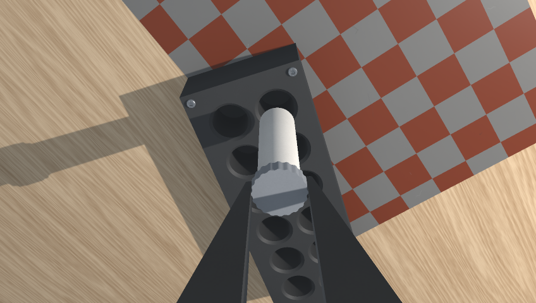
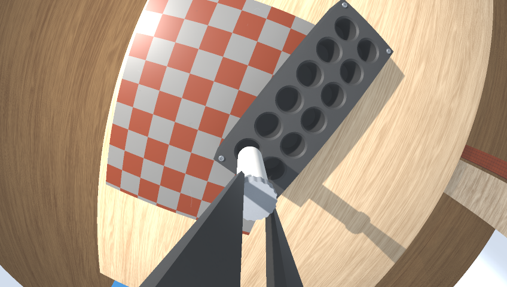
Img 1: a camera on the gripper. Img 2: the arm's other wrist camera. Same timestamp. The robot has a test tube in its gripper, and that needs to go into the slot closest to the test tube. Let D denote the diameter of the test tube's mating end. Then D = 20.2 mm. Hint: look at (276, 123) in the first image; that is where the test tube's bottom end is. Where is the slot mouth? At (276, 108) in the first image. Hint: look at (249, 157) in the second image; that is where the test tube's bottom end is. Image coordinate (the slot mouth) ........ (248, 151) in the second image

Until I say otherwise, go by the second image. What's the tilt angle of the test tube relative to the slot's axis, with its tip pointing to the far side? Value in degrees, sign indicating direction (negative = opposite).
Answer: 0
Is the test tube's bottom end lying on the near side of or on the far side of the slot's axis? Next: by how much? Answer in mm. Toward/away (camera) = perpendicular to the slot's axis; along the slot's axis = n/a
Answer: 0.6 mm to the near side
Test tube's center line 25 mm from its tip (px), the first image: (277, 143)
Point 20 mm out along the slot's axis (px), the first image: (277, 123)
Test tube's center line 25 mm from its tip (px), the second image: (250, 169)
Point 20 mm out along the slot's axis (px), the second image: (248, 159)
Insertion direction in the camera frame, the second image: [-0.05, -0.28, 0.96]
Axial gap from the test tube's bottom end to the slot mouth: 17.5 mm
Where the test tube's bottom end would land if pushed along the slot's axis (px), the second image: (249, 151)
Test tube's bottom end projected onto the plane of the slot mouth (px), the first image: (276, 110)
